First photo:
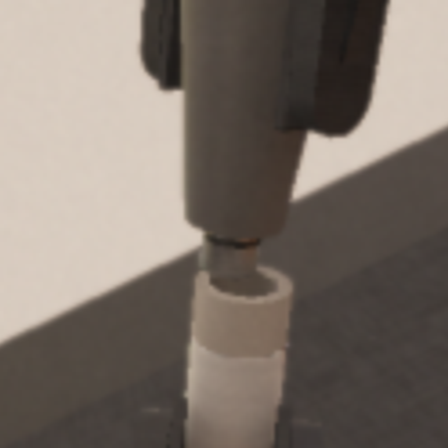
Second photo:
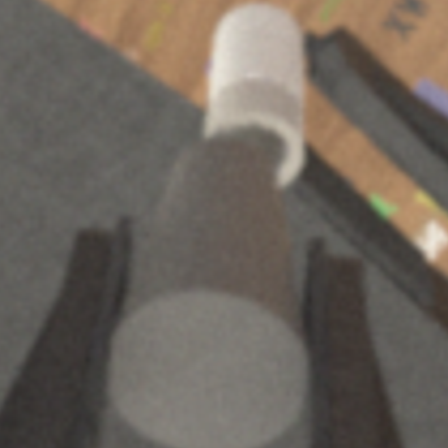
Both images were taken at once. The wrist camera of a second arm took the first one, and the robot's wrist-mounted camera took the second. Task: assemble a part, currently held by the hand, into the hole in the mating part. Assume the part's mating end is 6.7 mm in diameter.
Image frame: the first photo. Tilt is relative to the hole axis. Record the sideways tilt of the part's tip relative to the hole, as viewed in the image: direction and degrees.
Left, 2°
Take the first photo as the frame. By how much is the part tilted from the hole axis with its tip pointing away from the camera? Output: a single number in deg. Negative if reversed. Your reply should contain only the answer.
-3
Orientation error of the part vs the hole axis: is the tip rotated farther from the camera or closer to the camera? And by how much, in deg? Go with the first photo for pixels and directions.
Closer, 3°
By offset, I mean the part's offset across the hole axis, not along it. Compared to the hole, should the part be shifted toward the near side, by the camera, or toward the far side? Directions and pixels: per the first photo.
Toward the near side, 2 mm.
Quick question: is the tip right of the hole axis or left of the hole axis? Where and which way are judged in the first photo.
Left
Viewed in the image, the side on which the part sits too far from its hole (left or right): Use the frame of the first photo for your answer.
Left
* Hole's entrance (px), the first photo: [244, 282]
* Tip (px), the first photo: [228, 269]
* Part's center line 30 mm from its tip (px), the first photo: [258, 13]
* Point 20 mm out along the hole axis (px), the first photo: [259, 115]
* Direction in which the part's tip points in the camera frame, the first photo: [-0.10, 0.96, 0.26]
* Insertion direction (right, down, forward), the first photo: [-0.07, 0.95, 0.31]
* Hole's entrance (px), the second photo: [253, 152]
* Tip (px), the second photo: [228, 152]
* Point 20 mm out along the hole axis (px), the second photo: [247, 272]
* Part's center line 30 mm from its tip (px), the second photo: [211, 331]
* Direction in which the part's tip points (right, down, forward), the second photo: [0.08, -0.42, 0.90]
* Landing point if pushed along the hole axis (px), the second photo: [229, 149]
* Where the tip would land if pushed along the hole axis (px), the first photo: [227, 273]
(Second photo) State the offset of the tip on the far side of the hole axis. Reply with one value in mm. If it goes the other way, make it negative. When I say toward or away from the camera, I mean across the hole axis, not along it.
0
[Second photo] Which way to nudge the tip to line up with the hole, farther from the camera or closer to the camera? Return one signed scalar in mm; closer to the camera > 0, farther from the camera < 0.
0
